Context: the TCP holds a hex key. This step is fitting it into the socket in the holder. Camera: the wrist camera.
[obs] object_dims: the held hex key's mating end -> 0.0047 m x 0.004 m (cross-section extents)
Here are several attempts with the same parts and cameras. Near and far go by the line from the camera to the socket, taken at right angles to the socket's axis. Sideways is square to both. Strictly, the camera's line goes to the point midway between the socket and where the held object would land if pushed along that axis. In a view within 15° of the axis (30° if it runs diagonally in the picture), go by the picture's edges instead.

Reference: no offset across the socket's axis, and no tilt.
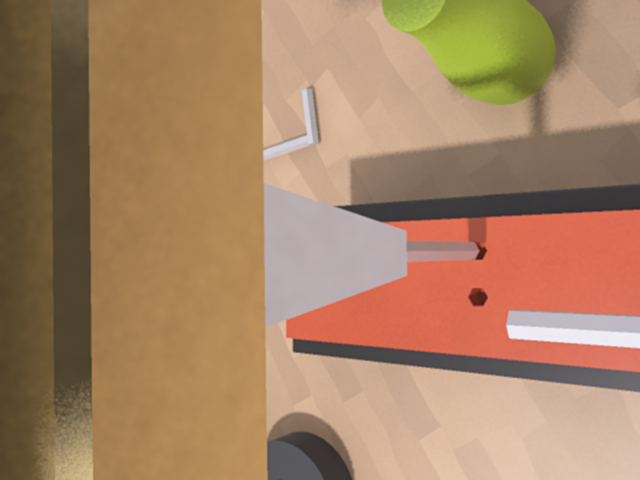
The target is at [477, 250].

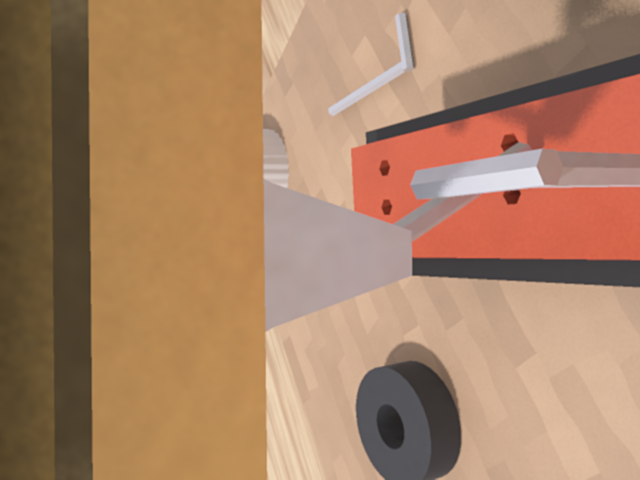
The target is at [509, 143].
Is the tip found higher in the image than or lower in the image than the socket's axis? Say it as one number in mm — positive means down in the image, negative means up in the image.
+1.5

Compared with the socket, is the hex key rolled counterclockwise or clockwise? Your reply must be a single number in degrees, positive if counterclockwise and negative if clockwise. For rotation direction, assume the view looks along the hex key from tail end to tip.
-22

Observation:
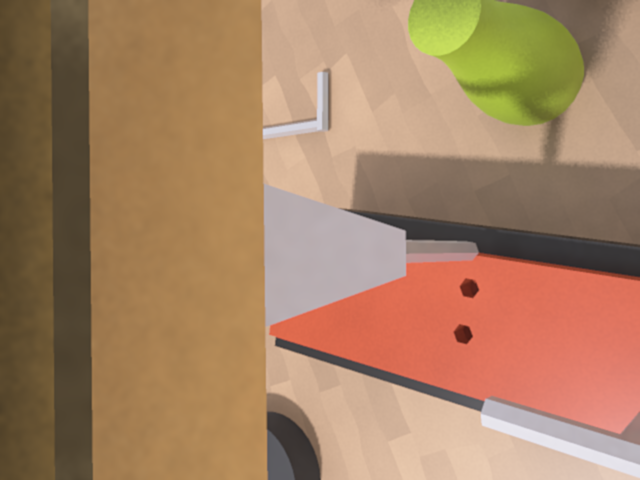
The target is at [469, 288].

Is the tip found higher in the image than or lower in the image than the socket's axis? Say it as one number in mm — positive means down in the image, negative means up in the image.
-8.7

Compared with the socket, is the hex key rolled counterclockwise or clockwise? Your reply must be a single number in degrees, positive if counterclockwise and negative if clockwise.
-3

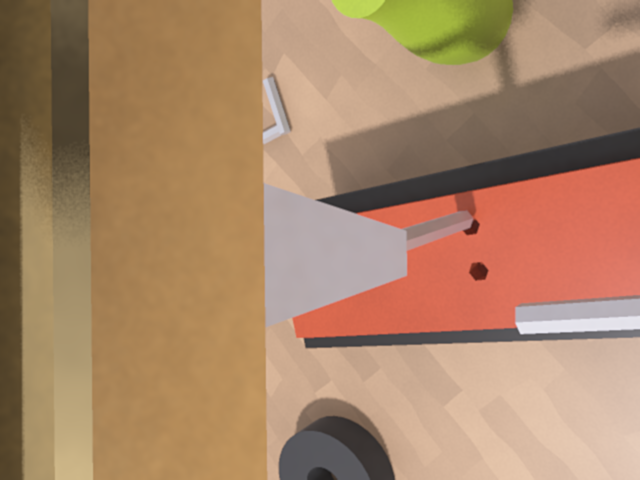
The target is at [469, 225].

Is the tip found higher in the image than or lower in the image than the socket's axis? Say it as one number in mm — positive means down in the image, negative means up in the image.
-1.8

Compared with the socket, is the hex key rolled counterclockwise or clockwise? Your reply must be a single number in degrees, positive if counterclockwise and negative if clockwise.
-1

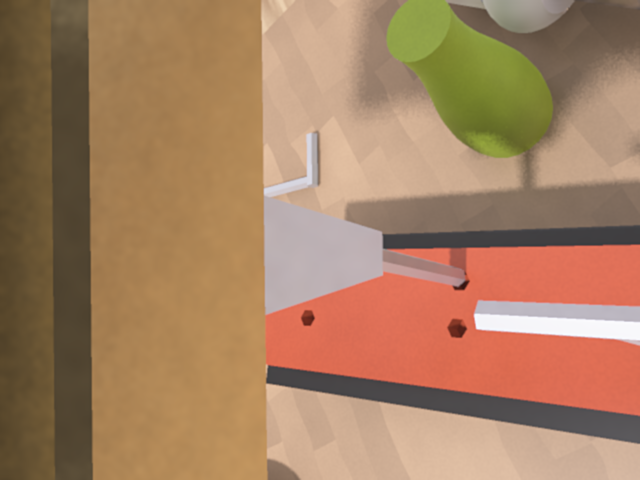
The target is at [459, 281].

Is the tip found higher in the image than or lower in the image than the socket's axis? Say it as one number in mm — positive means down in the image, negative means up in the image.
-0.8

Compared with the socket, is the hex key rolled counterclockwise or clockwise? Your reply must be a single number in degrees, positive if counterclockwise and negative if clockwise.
-18

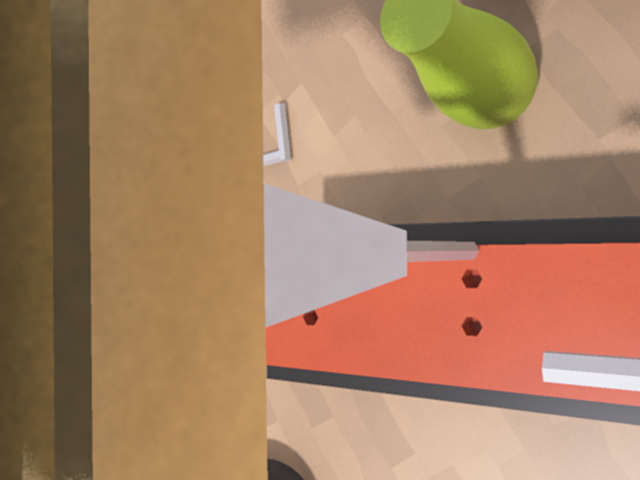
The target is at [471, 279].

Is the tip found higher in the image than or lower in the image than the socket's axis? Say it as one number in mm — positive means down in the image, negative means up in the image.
-6.6

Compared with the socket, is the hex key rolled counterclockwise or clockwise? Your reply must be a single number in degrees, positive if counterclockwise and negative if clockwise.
0

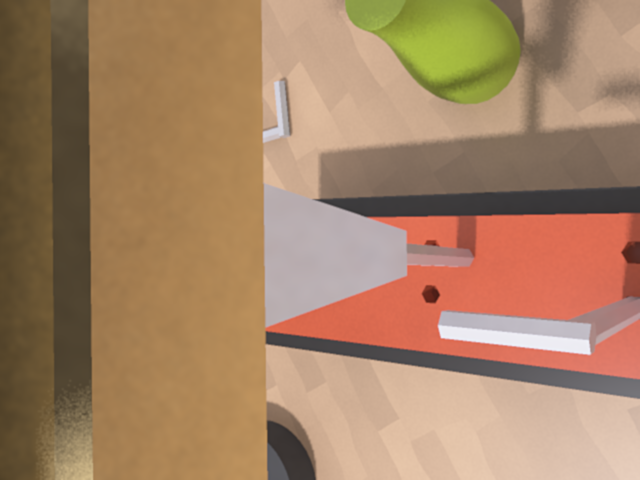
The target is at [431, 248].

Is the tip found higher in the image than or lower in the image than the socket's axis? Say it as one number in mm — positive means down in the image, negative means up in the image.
+2.3

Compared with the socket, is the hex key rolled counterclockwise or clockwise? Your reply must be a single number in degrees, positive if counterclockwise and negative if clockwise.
+2

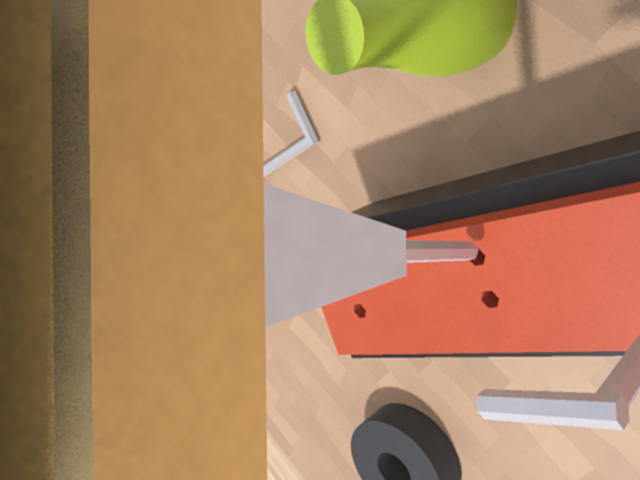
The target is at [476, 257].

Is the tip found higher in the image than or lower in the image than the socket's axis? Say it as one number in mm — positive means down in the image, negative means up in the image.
-2.1

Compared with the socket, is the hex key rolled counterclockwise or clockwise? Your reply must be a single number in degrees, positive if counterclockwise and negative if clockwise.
+1
